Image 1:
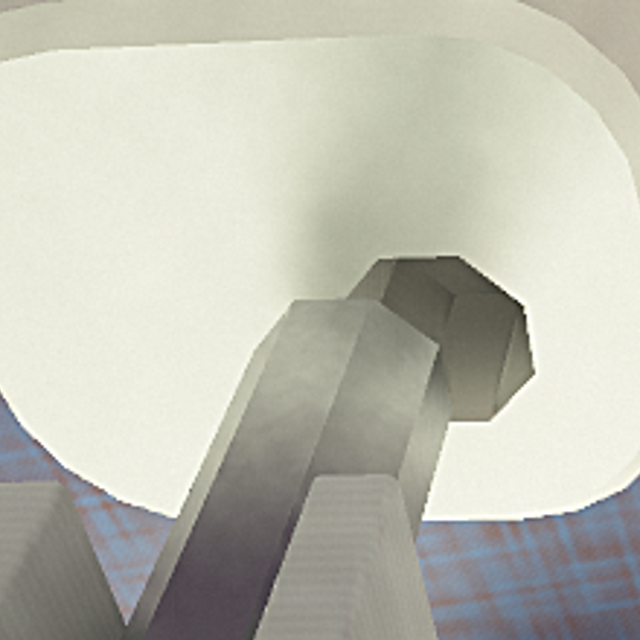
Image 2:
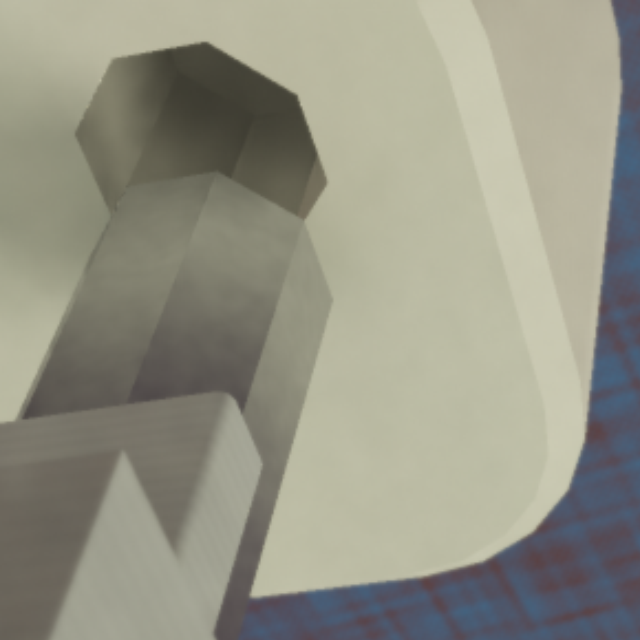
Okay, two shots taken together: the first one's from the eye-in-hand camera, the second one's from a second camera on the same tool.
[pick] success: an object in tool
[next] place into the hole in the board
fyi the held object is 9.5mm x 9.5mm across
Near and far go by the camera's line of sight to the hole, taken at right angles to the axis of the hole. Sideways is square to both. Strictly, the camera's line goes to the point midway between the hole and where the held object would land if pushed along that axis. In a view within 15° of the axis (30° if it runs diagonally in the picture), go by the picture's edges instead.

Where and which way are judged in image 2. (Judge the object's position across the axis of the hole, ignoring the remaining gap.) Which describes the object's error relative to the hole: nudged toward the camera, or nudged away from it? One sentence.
It's nudged away from the camera.
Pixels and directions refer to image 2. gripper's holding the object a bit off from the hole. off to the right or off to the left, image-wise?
to the right
